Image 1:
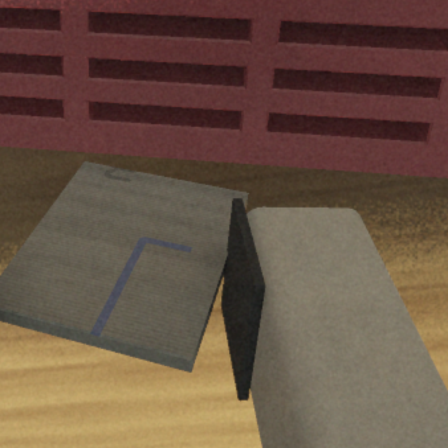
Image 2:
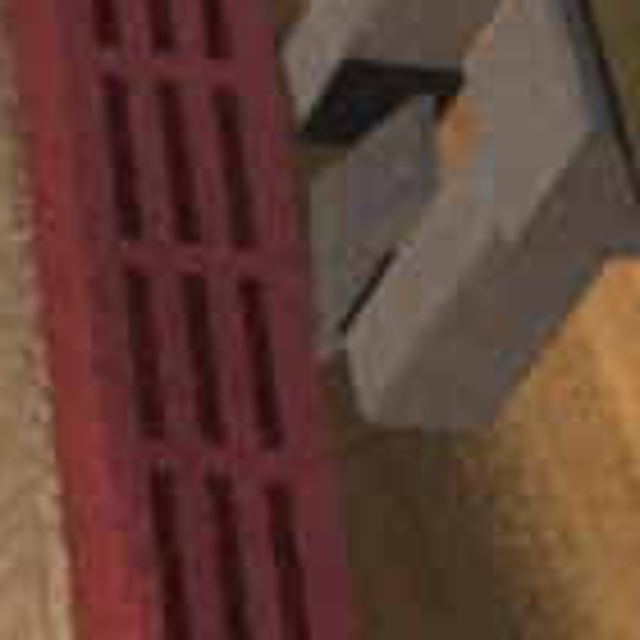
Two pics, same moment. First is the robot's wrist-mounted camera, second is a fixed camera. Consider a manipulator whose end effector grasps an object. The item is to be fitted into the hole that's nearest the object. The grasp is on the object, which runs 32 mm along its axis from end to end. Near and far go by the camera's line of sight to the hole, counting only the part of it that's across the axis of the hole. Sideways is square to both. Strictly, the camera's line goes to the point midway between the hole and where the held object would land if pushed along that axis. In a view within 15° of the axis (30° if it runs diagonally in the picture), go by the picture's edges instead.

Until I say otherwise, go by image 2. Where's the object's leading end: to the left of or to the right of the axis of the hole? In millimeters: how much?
left, 1.0 mm

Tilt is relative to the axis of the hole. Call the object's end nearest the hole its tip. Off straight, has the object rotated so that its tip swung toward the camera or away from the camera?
Away from the camera

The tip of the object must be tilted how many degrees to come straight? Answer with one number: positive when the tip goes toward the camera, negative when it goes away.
+9°

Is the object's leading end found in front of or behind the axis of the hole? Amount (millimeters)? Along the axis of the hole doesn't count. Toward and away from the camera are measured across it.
behind, 0.9 mm

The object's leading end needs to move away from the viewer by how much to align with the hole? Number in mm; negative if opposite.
-0.9

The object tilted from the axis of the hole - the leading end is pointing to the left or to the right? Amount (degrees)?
left, 8°
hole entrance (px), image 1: [163, 116]
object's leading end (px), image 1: [163, 182]
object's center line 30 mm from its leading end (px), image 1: [88, 324]
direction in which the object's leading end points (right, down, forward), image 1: [0.33, -0.47, 0.82]
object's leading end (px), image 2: [320, 274]
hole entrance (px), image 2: [261, 361]
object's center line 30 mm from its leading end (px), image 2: [424, 195]
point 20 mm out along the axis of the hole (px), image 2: [321, 285]
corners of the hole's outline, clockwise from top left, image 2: [237, 276], [262, 278], [286, 449], [260, 447]
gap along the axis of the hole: 20.4 mm
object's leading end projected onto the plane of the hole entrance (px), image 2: [258, 352]
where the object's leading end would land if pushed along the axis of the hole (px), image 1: [172, 115]
